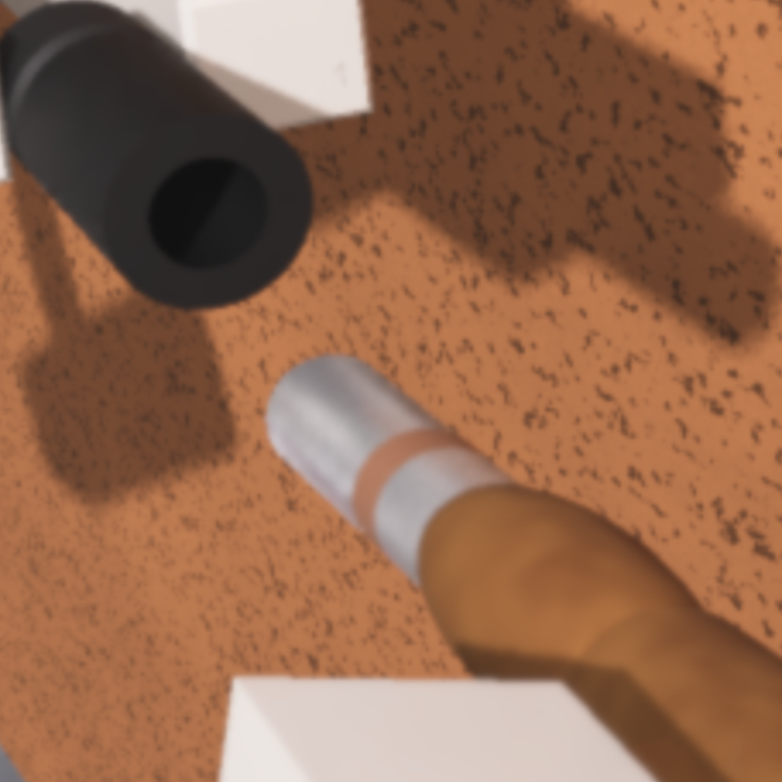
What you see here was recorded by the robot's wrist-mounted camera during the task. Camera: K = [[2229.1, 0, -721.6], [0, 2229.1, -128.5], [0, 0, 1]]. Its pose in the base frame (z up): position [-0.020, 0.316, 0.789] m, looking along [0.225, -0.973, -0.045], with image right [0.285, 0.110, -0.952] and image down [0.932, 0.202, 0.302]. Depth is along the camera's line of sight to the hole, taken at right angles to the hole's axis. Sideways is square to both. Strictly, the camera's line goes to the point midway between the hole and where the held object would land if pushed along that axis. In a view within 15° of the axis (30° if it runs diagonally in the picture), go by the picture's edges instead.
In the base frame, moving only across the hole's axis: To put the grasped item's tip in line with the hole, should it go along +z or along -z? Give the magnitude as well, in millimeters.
-z, 1.4 mm
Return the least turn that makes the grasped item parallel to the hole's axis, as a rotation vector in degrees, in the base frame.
[1, 0, -4]
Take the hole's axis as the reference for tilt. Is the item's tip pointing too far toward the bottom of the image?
Yes
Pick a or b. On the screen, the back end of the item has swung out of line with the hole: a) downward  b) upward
b
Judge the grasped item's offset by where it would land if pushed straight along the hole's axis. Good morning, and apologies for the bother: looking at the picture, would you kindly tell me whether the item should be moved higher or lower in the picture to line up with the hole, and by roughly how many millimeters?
Higher, by 3.3 mm
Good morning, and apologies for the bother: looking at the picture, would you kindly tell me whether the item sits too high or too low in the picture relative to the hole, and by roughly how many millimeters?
Too low, by 3.3 mm
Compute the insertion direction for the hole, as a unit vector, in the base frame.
[0.00, -0.99, -0.11]
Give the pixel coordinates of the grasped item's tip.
(326, 412)
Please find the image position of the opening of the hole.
(208, 213)
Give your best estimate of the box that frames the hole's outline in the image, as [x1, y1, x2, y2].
[148, 157, 268, 268]
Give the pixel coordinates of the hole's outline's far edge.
(246, 252)
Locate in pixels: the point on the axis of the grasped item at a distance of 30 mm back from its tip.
(666, 705)
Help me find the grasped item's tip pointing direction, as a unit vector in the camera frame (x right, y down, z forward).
[-0.01, -0.17, 0.99]
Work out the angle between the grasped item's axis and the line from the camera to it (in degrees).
34 degrees
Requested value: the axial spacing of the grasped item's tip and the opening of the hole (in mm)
17.4 mm
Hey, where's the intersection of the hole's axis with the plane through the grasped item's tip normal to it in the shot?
(338, 336)
